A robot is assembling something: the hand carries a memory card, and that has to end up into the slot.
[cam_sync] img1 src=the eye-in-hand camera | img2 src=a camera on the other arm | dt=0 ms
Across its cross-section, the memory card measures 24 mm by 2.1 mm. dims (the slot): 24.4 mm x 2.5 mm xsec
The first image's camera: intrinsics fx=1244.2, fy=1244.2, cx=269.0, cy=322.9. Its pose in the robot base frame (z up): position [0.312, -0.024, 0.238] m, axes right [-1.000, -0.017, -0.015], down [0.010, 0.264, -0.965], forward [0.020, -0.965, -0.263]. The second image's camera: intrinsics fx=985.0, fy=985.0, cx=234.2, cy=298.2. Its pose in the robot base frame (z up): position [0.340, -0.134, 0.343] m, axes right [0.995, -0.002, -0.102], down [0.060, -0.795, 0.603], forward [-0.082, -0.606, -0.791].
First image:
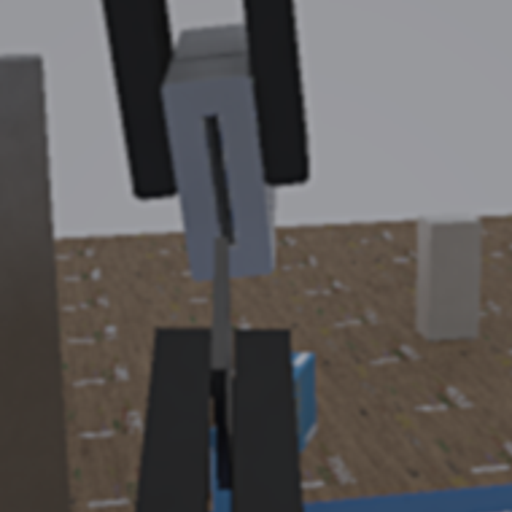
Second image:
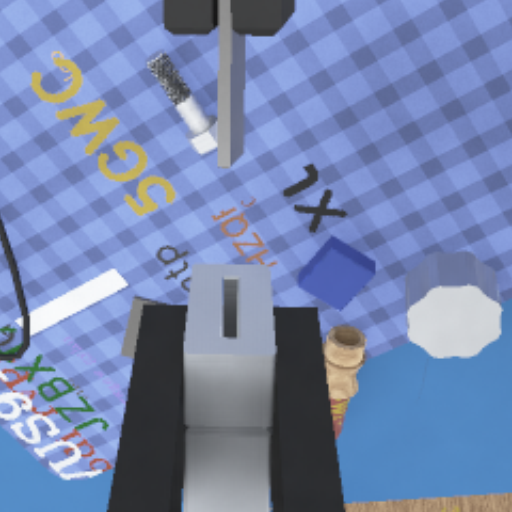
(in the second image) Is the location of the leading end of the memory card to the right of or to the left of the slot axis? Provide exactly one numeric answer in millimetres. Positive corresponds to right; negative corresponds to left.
-0.3

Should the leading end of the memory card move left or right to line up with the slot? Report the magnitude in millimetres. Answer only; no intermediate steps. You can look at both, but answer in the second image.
Right, 0.3 mm

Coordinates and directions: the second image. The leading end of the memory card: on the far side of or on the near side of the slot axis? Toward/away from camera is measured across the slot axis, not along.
Far side

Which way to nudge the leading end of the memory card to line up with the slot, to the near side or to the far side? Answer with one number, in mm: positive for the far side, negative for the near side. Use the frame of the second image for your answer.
-10.9

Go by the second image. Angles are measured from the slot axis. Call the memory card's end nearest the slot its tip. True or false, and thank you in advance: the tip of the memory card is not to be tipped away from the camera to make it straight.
False

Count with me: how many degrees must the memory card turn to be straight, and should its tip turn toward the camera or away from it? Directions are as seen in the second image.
11 degrees, away from the camera.

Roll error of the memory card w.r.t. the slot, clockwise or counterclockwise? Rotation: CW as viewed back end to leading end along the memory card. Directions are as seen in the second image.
Clockwise
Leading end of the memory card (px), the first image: (223, 296)
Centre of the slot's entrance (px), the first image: (220, 182)
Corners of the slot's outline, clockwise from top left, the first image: (203, 117), (218, 115), (235, 245), (222, 246)
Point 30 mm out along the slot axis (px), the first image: (210, 252)
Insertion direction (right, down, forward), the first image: [0.01, -0.46, 0.89]
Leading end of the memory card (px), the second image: (231, 160)
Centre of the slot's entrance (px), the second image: (230, 305)
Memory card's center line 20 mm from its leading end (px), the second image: (232, 45)
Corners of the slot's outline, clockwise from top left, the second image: (224, 277), (237, 277), (237, 336), (222, 336)
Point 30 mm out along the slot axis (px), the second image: (233, 142)
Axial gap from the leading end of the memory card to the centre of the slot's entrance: 23.5 mm
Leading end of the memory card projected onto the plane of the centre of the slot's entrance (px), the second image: (229, 279)
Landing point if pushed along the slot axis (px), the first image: (229, 239)

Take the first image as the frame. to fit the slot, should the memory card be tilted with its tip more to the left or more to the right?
right

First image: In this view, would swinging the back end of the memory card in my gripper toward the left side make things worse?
No
